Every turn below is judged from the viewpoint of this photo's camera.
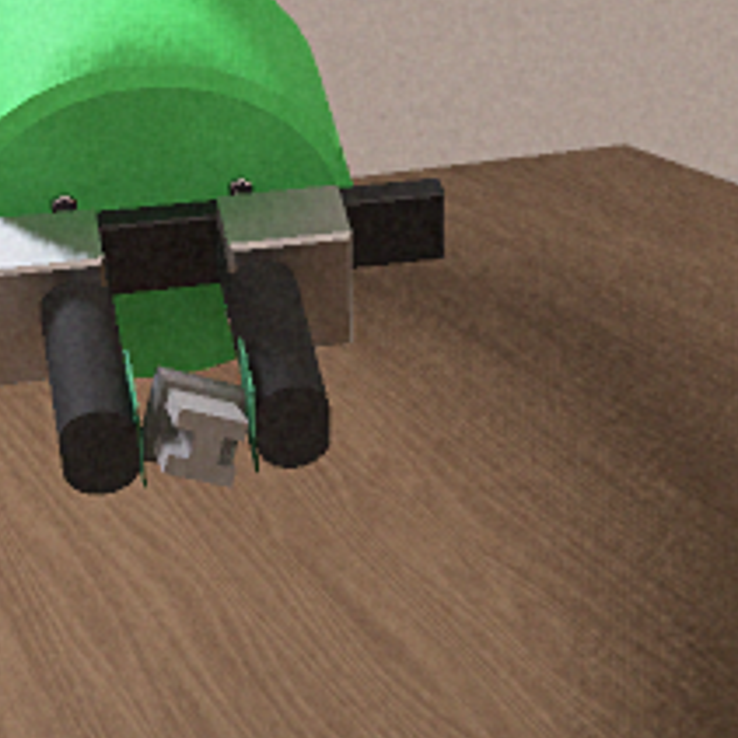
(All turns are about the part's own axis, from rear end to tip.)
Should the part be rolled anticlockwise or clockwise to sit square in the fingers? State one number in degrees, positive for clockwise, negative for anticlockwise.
-21
